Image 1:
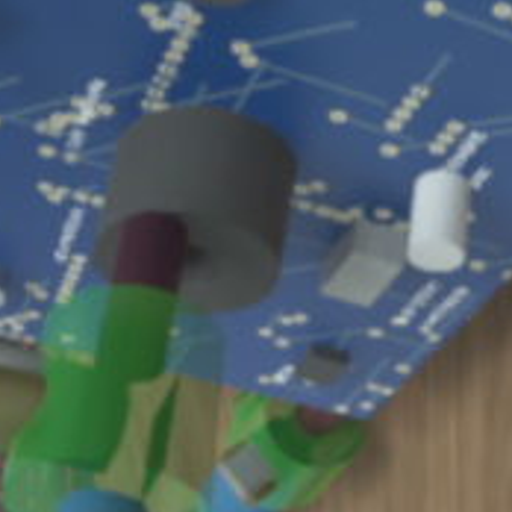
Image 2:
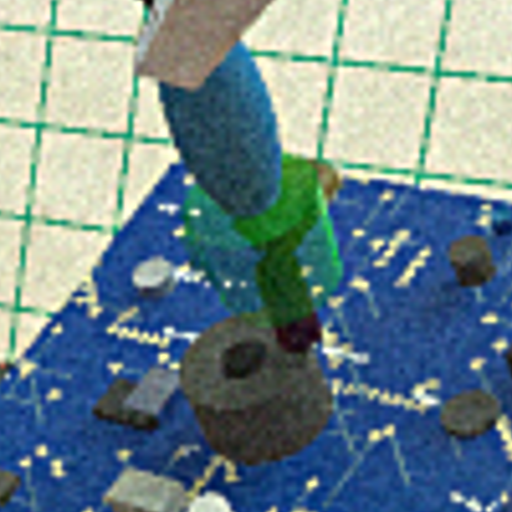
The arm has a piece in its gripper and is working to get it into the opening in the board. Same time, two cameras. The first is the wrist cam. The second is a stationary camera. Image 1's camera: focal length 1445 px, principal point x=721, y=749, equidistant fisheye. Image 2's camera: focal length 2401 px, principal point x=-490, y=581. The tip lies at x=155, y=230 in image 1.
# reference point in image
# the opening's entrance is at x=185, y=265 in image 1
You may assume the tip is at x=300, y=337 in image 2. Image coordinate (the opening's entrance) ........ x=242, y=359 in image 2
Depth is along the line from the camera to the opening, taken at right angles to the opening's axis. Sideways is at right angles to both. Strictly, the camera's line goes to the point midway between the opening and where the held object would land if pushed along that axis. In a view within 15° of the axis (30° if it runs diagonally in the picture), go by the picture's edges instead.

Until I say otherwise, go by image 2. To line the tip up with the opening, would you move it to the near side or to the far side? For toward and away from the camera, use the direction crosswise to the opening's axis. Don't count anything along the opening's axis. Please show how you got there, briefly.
Image 2: tip at x=300, y=337, opening at x=242, y=359
Image 1: tip at x=155, y=230, opening at x=185, y=265
Let g be the gap along the axis, d the offset away from image 2's camera, and s the offset to the right in image 2
s ≈ 8.6 mm
In image 2 it looks -0.5 mm out along the axis: 0.72 g + 0.69 d - 0.01 s = -0.5
In image 1 it looks -3.5 mm across the axis (right is positive): -0.79 d - 0.62 s = -3.5
Solving: g = 1.6 mm, d = -2.3 mm
Final answer: Far side
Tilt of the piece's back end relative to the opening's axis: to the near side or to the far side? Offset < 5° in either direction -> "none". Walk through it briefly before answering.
If it were straight, the piece would be seen about 46° from end-on
It's seen about 44° from end-on
Its back end leans 46 - 44 = 2° to the near side, so its tip points to the far side
Final answer: none
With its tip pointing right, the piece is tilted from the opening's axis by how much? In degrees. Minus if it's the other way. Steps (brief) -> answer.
Tip at x=300, y=337
30 mm back along its center line: x=248, y=193
If it were straight, that would be at x=238, y=192
The difference has a component of 8.4 px right
At about 7.71 px/mm, that's 8.4 / 7.71 = 1.1 mm
Its back end leans asin(1.1 / 30) = 2° that way, so its tip points left
Final answer: -2
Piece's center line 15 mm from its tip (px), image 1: x=129, y=365
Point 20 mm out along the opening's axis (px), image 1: x=154, y=445
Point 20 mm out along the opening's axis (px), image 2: x=200, y=266
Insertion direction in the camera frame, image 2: [0.49, 0.60, 0.63]
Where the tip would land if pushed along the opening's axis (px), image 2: x=304, y=345
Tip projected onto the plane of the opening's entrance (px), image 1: x=159, y=215
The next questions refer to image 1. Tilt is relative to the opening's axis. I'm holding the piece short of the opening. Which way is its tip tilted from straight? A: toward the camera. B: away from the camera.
B
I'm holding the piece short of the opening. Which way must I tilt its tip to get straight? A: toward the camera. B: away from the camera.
A
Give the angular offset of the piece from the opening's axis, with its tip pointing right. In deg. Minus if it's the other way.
0
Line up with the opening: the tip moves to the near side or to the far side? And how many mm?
Far side, 8.2 mm
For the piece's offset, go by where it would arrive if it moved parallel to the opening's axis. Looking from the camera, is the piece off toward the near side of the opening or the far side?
Near side
